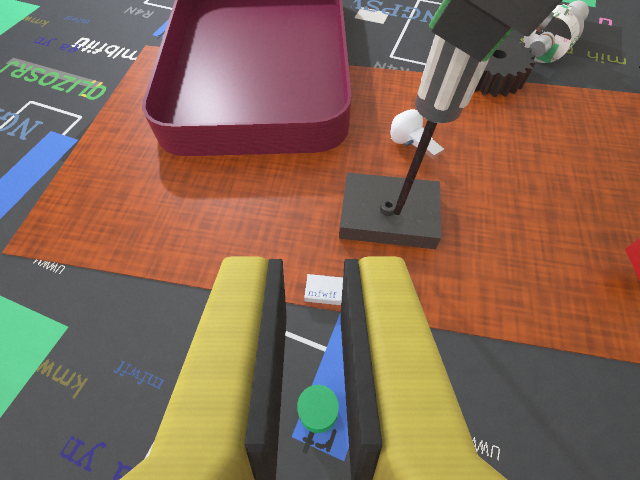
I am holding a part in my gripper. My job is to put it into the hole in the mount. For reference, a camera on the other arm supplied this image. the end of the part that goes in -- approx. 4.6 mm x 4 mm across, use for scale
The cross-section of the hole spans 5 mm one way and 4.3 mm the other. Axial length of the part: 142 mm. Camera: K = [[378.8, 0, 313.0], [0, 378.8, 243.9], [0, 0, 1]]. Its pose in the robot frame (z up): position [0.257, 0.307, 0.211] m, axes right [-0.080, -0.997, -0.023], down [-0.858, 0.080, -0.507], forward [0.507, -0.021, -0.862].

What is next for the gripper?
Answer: Swing the part's rear end 3° left, pivoting on its leading end. Turn it 16° counterclockwise, as seen from its rear end. Shift the part 6 mm left and 7 mm farther from the camera. Then slide it straight in.
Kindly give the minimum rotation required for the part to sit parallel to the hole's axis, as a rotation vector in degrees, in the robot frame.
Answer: [-3, 1, 0]
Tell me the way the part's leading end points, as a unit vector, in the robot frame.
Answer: [0.03, 0.05, -1.00]
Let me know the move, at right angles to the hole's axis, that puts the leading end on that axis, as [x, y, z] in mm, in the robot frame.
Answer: [9.1, 2.6, 0.0]
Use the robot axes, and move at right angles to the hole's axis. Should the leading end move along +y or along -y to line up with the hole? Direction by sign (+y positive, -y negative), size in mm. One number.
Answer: 3
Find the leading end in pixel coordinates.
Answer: (397, 212)
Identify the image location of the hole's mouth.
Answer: (389, 204)
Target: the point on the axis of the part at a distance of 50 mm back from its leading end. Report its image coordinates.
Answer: (419, 155)
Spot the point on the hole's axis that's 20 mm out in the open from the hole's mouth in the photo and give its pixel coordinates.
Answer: (394, 183)
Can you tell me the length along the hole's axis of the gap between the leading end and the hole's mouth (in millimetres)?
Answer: 4 mm
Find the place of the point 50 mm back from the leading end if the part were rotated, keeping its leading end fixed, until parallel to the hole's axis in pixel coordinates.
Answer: (414, 153)
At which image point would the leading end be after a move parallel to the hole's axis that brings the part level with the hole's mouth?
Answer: (396, 215)
